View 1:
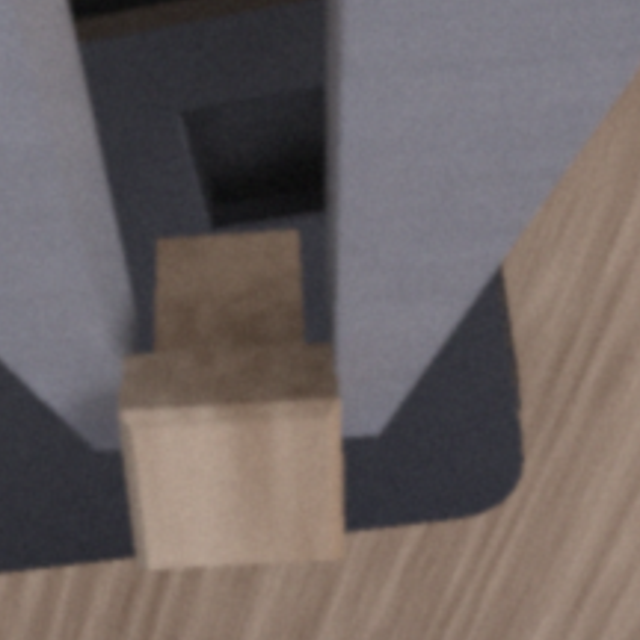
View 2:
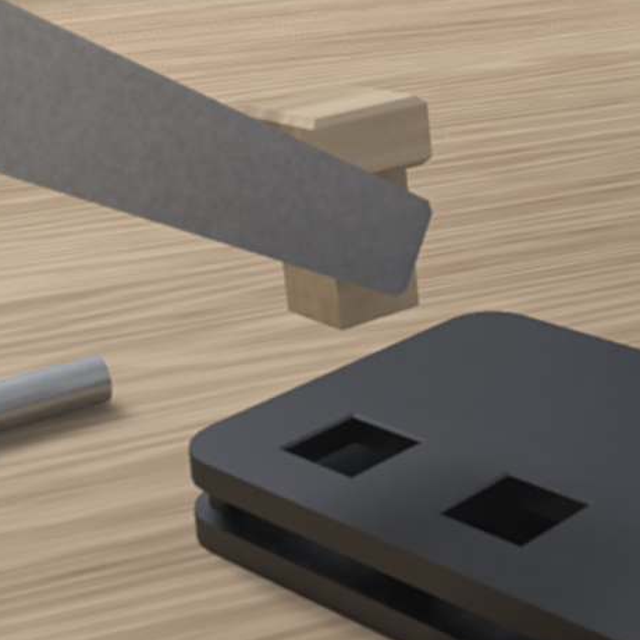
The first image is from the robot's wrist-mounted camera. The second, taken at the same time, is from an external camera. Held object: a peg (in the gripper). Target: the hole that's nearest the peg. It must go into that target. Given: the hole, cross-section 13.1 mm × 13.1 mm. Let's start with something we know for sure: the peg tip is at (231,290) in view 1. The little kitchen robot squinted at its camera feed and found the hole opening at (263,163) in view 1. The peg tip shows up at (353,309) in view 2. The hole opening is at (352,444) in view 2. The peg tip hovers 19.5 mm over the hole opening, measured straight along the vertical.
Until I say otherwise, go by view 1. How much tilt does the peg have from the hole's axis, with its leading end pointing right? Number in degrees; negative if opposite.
-4

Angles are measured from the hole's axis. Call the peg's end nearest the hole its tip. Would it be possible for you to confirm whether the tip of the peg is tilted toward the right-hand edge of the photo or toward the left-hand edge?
It is tilted toward the left-hand edge.

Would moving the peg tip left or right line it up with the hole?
right

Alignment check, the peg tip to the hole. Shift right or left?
right

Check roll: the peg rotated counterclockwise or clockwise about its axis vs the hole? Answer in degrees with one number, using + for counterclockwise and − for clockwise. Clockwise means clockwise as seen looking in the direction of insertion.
-9

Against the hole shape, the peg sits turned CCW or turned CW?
CW
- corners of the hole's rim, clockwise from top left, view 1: (179,115), (319,90), (344,210), (211,231)
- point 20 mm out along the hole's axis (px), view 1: (251,292)
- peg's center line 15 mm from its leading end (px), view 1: (233,398)
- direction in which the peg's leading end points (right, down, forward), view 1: [0.03, -0.73, 0.69]
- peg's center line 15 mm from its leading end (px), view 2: (341,195)
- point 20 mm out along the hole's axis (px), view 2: (344,301)
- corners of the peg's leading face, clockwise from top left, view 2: (288,312), (364,288), (419,306), (341,331)
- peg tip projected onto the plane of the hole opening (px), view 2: (361,448)
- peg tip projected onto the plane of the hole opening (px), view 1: (244,165)

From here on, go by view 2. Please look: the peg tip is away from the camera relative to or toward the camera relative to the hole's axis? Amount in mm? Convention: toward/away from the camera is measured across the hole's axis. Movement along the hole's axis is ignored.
toward, 1.4 mm

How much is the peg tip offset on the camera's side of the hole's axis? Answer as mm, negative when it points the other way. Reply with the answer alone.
1.4
